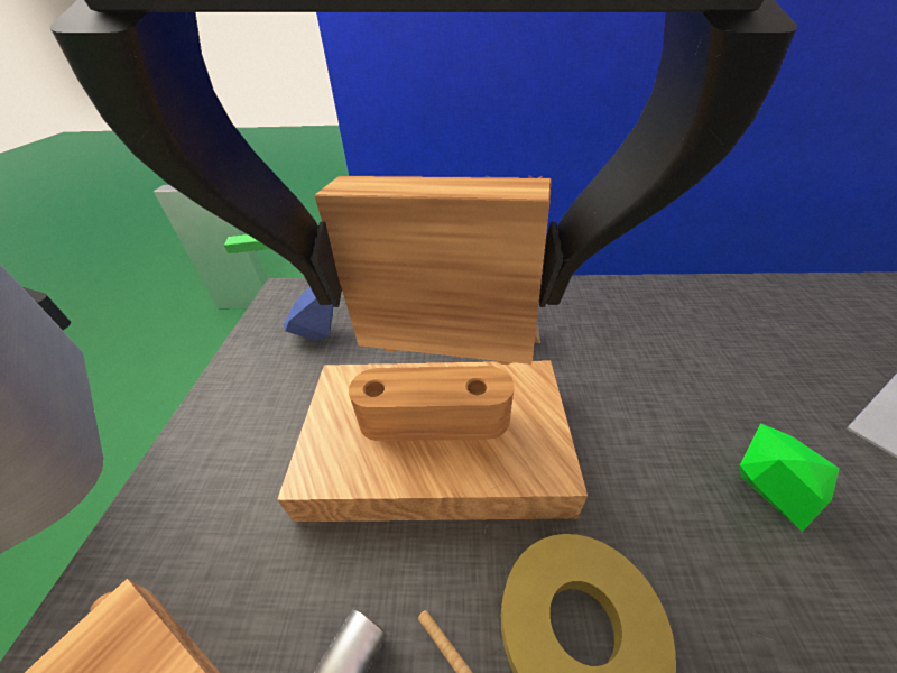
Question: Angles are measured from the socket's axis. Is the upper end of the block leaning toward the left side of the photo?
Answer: Yes

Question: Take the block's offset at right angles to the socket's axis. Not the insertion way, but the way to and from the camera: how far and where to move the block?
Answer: 3.5 mm farther from the camera

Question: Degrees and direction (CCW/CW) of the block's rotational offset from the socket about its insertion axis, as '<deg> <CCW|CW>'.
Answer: 12.4 CW

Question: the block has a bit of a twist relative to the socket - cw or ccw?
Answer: cw

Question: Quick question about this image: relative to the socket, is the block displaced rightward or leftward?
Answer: It's displaced rightward.

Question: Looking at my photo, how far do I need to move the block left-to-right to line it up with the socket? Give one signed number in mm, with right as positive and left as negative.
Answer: -10.3 mm

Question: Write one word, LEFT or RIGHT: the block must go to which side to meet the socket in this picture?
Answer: LEFT

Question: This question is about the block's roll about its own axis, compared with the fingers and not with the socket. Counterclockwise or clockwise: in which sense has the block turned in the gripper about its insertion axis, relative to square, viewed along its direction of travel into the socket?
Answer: Clockwise

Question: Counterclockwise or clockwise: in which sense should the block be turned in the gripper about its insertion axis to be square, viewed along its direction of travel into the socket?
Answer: Counterclockwise

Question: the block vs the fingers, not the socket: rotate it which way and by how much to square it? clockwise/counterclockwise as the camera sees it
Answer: counterclockwise, 12.5°
